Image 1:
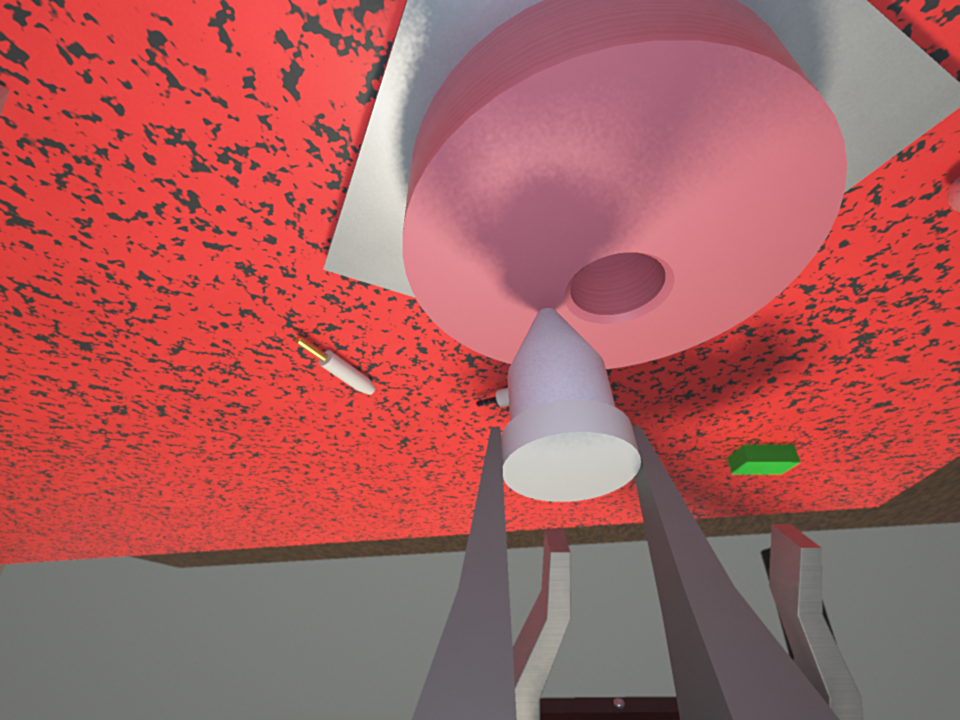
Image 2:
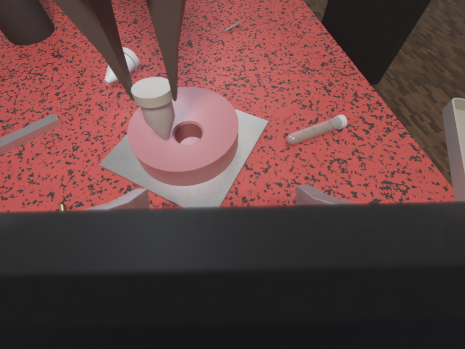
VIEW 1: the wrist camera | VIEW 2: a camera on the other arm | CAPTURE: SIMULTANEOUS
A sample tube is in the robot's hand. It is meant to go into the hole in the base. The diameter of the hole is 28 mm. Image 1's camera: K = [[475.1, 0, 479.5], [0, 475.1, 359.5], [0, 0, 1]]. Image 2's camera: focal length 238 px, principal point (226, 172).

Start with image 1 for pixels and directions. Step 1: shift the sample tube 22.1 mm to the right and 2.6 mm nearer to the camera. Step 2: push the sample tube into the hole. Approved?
Not yet. Tilt the sample tube's back end 3° to the left and 9° further from the camera, pivoting on its leading end. Then make that move, and push it straight in.
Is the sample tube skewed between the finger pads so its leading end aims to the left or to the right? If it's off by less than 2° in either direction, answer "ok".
ok
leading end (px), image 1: (547, 316)
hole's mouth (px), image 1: (618, 291)
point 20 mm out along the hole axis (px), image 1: (630, 346)
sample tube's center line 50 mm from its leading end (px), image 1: (568, 456)
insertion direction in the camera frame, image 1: [-0.01, -0.84, 0.55]
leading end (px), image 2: (165, 137)
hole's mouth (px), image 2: (188, 132)
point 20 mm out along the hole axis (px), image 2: (184, 118)
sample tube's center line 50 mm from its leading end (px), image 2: (152, 91)
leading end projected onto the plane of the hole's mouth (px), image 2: (166, 139)
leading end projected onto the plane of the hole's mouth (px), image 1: (546, 309)
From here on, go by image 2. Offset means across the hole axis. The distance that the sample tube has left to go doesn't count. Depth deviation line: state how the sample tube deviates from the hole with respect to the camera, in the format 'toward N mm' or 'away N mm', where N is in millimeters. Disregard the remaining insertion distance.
toward 0.8 mm
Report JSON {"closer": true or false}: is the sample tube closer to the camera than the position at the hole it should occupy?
{"closer": true}
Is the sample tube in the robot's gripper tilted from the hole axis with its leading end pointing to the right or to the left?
left
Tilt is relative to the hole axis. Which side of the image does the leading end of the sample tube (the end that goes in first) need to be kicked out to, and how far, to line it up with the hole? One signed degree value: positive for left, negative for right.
-3°
